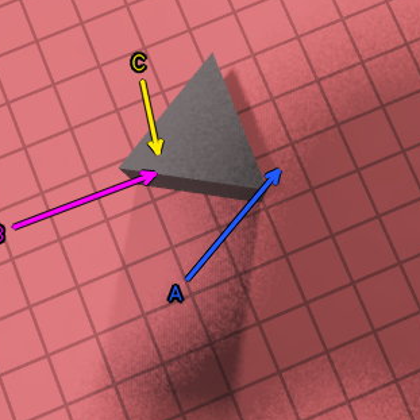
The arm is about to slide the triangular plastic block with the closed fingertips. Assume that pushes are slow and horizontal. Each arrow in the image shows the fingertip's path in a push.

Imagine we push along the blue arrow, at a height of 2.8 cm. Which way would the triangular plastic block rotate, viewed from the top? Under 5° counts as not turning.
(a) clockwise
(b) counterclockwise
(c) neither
b
